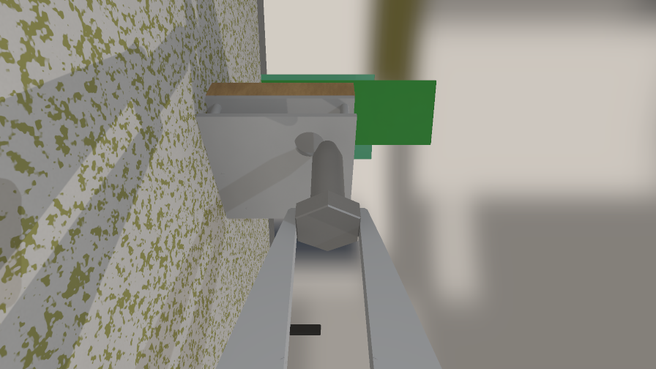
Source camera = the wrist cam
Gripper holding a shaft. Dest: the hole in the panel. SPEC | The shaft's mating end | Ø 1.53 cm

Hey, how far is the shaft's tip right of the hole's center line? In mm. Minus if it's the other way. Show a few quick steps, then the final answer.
Leading end at (327, 148), hole at (309, 144)
Gap along the axis ≈ 7.5 mm
Pushed straight in, it lands at (327, 139)
Its miss has a component of 17.8 px right
Scale that way ≈ 1.86 px/mm
Offset = 17.8 / 1.86 = 9.6 mm
Answer: 9.6
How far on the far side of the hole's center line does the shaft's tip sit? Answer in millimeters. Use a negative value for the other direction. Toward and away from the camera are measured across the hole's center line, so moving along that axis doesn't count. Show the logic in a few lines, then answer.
Leading end at (327, 148), hole at (309, 144)
Gap along the axis ≈ 7.5 mm
Pushed straight in, it lands at (327, 139)
Its miss has a component of 5.9 px towards the camera
Scale that way ≈ 1.5 px/mm
Offset = 5.9 / 1.5 = 3.9 mm
Answer: -3.9
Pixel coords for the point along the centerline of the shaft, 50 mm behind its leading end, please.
(327, 222)
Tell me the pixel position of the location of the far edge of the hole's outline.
(309, 156)
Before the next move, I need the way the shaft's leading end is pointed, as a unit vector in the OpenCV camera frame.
[0.00, -0.70, 0.72]
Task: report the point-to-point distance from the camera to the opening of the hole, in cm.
18.6 cm
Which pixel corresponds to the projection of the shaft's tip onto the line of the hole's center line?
(308, 153)
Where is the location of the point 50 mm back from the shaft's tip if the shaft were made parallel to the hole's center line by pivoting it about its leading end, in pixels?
(327, 222)
